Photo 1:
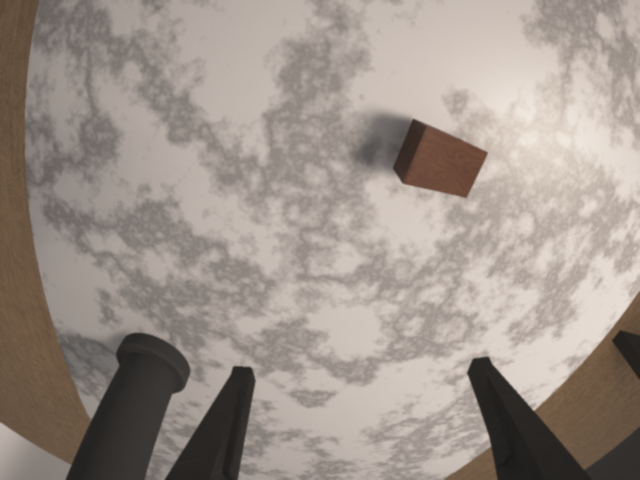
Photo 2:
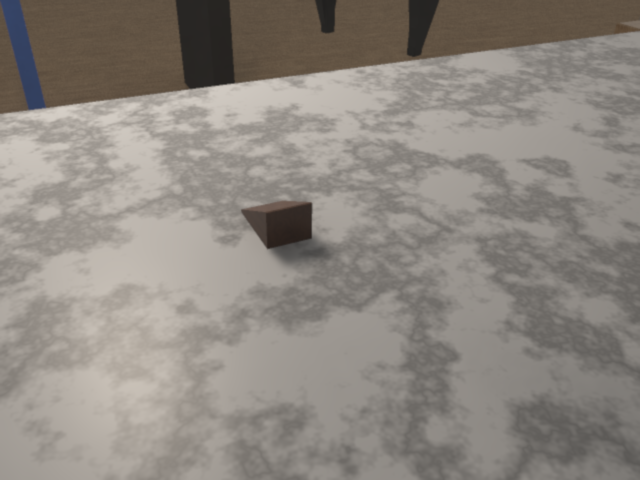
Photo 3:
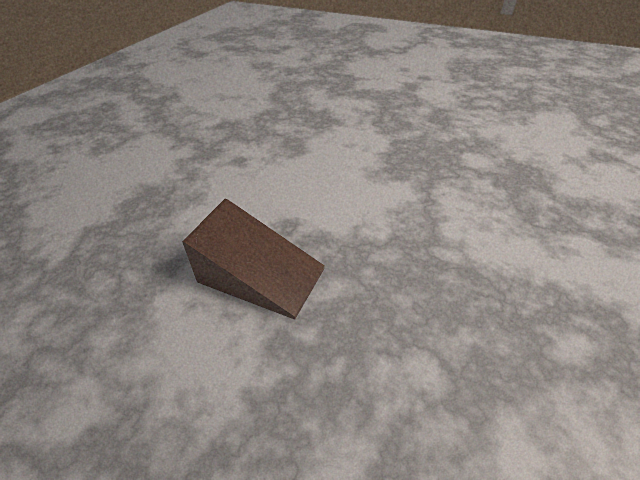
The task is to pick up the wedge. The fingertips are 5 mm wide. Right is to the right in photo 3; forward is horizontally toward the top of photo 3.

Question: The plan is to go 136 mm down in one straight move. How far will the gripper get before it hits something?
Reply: All the way
